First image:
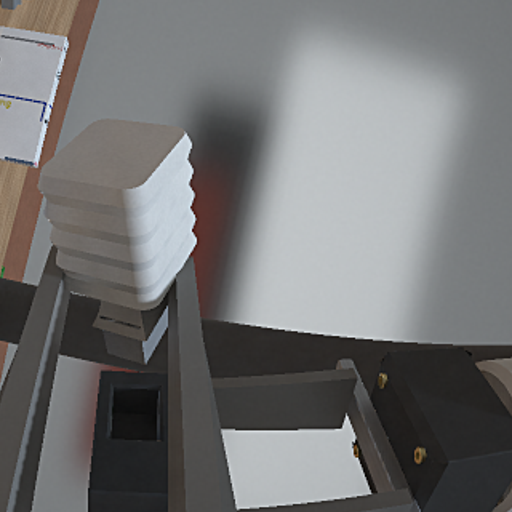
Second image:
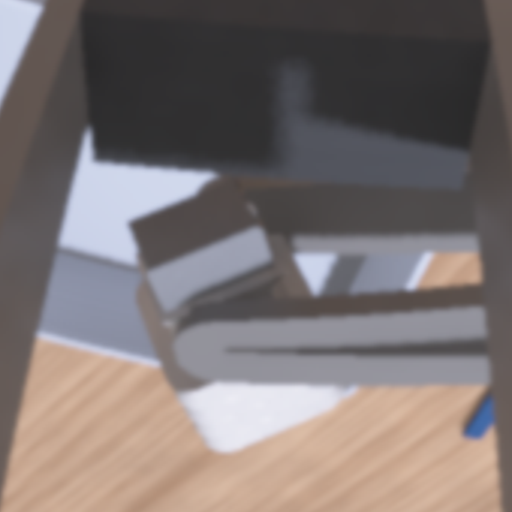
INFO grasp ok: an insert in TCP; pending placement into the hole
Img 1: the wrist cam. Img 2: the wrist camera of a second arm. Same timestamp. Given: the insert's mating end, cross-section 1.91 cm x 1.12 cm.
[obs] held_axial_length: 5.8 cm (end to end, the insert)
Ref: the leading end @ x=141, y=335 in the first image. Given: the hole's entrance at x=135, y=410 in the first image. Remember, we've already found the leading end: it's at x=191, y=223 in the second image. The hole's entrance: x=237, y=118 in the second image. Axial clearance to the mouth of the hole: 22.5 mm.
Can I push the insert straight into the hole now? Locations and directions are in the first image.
Not yet. Swing the insert's rear end 8° to the right and 12° away from the viewer, pivoting on its leading end. Turn it 25° anticlockwise, as seen from its rear end. Move the insert 7 mm toward the viewer. Then slide it straight in.
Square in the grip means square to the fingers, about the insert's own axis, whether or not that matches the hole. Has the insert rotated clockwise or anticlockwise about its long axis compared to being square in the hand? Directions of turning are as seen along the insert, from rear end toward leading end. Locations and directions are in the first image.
Clockwise
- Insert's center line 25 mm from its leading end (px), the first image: x=131, y=267
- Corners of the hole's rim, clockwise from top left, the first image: x=113, y=385, x=159, y=387, x=160, y=438, x=110, y=436
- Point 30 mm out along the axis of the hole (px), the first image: x=141, y=328
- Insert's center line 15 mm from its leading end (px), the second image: x=212, y=273
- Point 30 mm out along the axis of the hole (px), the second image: x=234, y=256
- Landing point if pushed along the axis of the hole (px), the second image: x=189, y=116
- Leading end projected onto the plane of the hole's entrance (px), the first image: x=137, y=395
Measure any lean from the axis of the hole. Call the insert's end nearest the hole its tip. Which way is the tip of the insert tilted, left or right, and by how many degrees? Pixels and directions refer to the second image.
Left, 12 degrees
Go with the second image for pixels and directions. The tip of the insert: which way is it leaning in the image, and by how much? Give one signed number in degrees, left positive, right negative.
12°
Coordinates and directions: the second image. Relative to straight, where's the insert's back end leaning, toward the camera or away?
It's leaning away from the camera.
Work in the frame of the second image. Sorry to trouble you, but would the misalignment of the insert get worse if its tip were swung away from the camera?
No
